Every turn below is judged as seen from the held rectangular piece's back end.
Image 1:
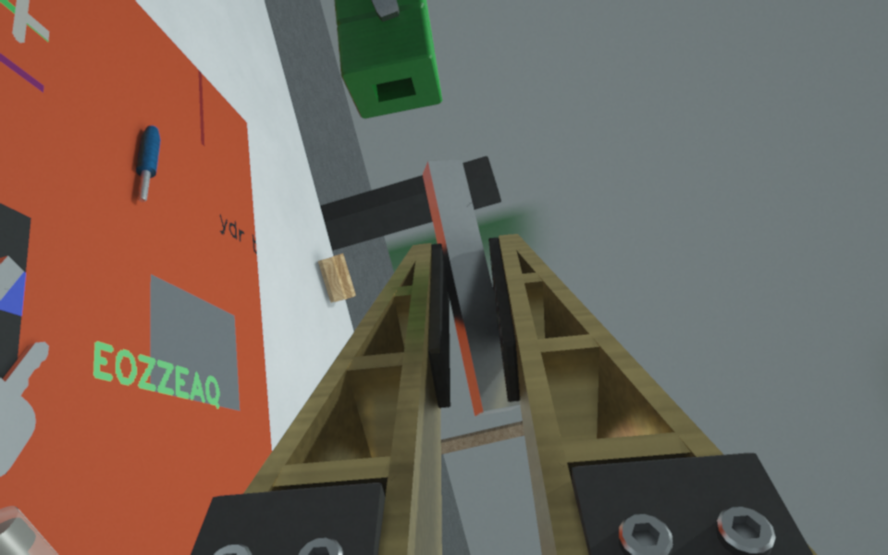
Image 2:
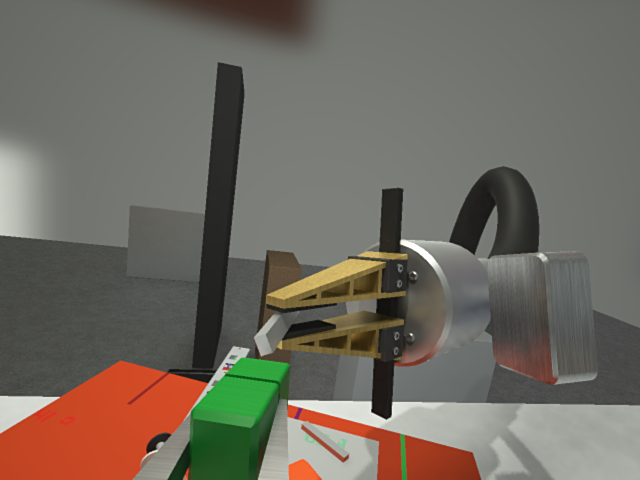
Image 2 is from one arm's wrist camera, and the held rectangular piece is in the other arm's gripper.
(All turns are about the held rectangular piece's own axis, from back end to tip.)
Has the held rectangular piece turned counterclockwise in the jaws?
No
